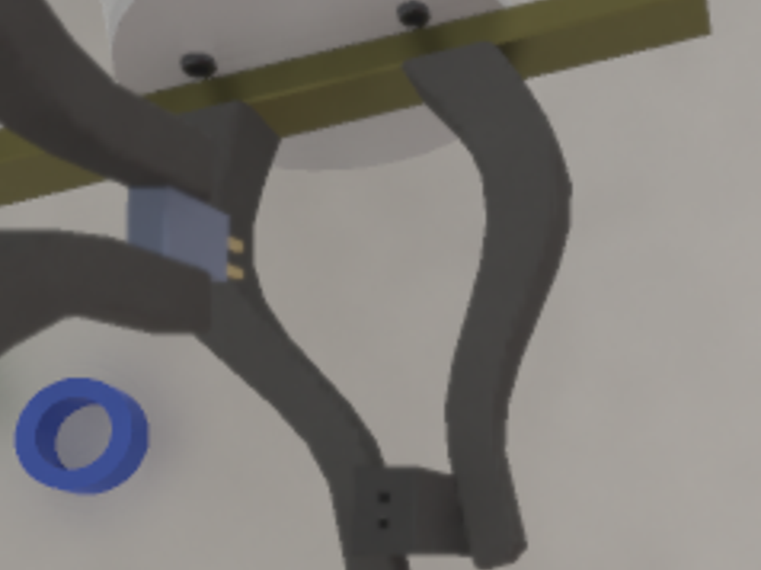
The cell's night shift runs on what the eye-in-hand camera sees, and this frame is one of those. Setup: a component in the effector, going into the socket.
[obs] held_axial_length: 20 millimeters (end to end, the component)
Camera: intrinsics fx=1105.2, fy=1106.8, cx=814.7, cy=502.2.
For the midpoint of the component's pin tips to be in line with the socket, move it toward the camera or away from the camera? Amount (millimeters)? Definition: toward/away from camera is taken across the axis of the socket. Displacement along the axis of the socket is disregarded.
23.9 mm toward
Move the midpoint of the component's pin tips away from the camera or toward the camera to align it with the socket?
toward
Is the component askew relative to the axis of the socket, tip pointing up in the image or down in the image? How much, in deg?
3 degrees up
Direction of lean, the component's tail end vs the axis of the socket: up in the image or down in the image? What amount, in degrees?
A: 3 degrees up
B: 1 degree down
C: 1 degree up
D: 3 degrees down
D
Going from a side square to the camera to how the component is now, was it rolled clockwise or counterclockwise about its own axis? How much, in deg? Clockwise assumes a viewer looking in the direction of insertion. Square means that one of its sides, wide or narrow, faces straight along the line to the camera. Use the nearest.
22 degrees counterclockwise
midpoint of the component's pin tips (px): (239, 260)
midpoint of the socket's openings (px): (383, 510)
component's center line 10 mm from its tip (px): (195, 242)
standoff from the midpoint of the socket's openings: 12.0 mm
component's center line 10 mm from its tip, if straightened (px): (196, 237)
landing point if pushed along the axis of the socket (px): (283, 284)
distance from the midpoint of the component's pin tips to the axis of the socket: 34.4 mm
